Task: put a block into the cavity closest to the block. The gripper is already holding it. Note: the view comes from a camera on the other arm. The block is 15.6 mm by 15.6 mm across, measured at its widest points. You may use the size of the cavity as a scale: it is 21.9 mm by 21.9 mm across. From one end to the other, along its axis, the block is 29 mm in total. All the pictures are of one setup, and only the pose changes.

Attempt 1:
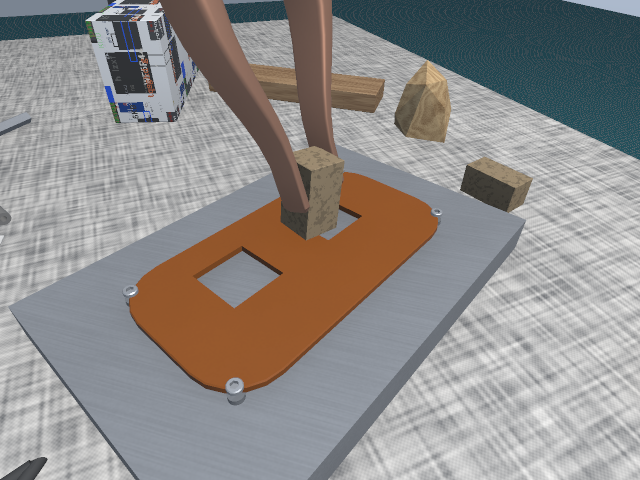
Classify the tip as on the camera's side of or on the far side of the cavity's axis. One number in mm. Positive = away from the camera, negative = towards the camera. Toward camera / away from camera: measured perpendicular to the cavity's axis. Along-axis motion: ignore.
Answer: -9.2
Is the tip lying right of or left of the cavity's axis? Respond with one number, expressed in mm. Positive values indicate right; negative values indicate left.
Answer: -6.8
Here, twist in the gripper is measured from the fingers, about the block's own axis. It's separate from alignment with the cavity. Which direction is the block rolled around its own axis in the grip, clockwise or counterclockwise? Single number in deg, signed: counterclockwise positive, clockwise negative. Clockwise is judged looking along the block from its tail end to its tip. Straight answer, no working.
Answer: -12
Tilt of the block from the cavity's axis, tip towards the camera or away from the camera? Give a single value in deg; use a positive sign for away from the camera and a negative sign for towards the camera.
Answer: -4
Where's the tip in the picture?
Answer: (308,225)

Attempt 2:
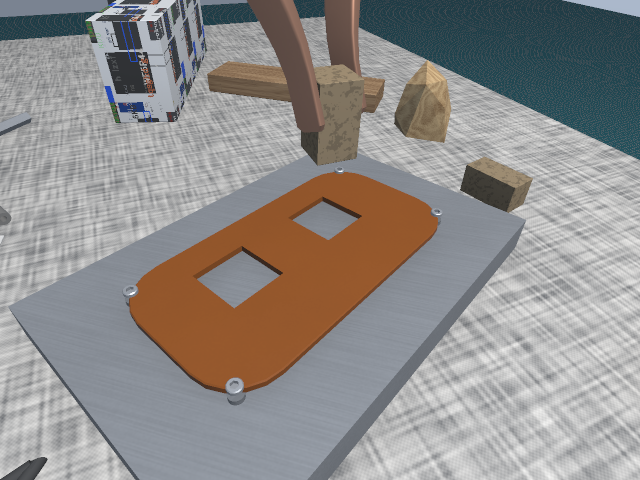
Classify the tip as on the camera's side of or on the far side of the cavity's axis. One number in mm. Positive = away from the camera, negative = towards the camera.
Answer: +0.3
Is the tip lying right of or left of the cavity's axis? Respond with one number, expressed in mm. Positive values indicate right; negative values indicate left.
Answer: +0.3
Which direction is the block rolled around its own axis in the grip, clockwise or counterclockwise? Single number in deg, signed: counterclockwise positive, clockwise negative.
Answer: -25
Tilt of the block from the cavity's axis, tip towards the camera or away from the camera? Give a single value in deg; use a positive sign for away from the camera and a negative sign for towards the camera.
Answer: +1
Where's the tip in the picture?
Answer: (328,152)

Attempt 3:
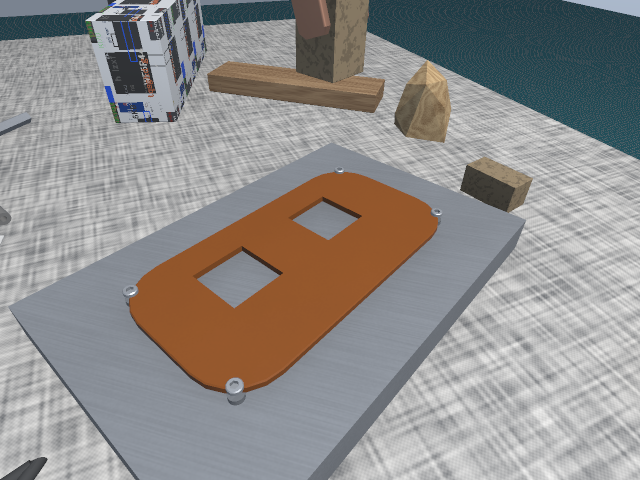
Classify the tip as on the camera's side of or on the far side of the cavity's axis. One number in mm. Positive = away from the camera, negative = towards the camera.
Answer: 0.0
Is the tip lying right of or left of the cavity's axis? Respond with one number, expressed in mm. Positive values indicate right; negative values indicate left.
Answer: 0.0
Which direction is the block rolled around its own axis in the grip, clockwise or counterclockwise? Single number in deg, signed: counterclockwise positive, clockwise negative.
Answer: 0
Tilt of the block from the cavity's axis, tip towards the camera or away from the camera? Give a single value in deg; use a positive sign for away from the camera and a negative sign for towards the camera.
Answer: 0
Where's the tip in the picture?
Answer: (329,72)

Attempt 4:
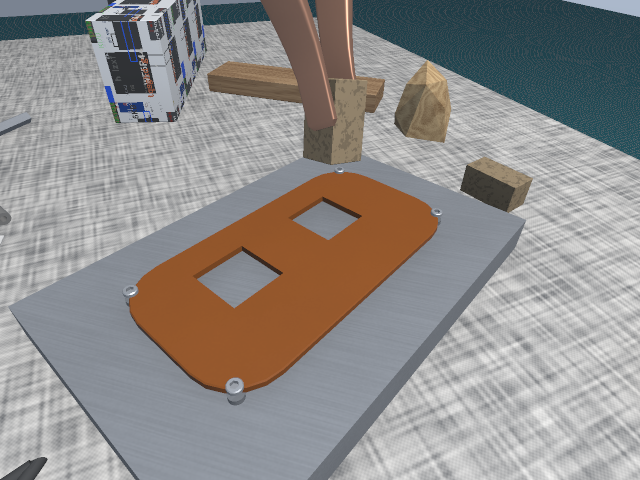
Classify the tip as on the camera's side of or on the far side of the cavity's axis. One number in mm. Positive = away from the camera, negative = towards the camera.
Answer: +2.4
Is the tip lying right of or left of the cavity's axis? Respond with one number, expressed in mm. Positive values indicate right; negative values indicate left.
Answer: +1.8
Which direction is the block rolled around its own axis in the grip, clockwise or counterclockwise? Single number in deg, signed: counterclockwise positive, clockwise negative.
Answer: -18
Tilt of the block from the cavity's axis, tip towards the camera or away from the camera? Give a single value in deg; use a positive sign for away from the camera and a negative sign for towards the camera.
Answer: -17
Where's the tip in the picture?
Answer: (331,159)

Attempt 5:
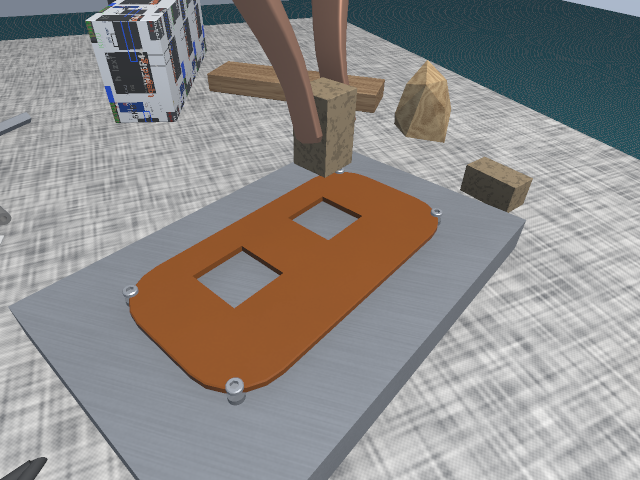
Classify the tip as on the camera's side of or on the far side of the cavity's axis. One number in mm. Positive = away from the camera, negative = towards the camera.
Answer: +1.3
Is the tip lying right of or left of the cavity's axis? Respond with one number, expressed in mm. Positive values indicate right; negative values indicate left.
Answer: -1.6
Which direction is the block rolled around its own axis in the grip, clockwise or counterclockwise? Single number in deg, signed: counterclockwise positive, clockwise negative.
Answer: 0
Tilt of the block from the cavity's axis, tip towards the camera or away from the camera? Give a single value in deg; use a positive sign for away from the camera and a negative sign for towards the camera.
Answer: 0
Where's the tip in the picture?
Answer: (322,163)

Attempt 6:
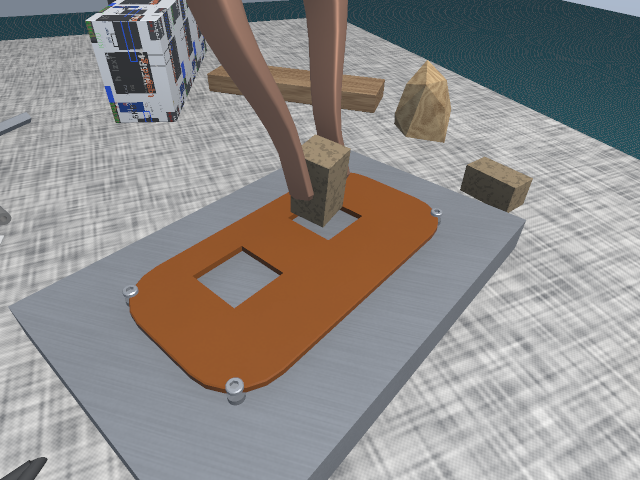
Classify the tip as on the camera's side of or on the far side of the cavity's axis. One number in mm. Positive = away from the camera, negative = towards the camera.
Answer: +0.9
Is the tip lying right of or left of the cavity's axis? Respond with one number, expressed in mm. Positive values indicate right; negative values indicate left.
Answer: -3.6
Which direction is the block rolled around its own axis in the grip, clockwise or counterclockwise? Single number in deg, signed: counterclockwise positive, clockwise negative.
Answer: +11
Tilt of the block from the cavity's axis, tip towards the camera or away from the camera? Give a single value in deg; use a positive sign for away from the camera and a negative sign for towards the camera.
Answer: +7
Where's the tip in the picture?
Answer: (316,209)

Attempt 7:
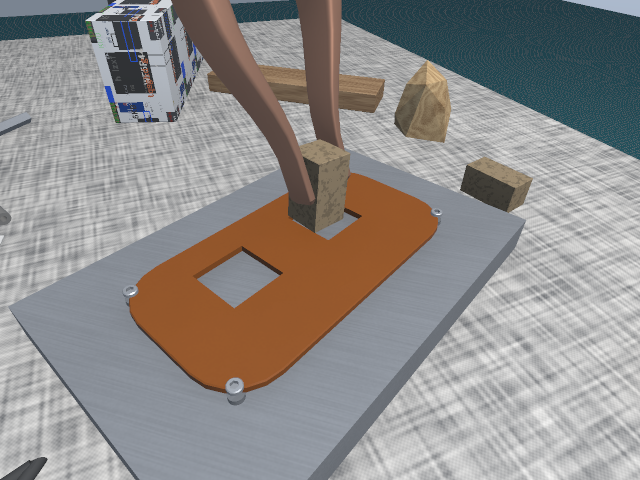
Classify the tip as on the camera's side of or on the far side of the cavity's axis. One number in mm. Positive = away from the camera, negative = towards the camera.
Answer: -5.0
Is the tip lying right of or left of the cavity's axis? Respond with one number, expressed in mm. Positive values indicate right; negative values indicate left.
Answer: -3.9
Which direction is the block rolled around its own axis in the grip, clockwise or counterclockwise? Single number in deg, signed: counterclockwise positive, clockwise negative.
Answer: -5
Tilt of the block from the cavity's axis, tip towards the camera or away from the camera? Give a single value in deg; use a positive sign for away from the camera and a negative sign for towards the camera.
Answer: -3
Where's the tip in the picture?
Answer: (315,217)

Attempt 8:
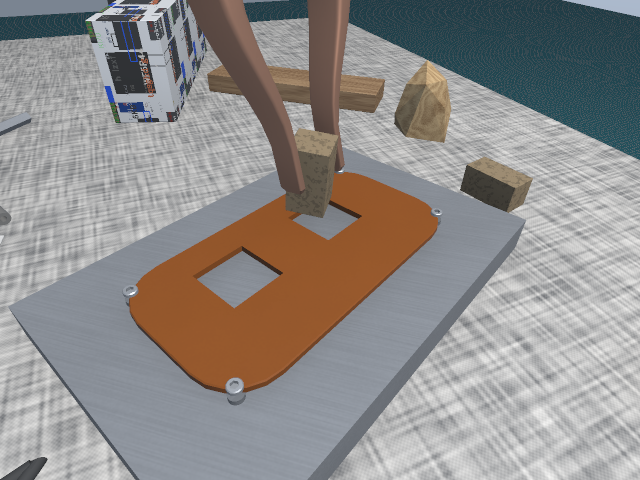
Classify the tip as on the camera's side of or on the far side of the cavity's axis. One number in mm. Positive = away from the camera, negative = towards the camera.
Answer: +3.3
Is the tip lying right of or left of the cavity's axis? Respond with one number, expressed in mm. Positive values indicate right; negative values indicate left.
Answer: -6.8
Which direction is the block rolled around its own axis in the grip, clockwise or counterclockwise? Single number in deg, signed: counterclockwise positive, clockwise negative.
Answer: +27
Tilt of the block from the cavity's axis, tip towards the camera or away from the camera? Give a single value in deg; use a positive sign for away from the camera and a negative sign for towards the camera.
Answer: +4
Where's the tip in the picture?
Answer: (309,203)
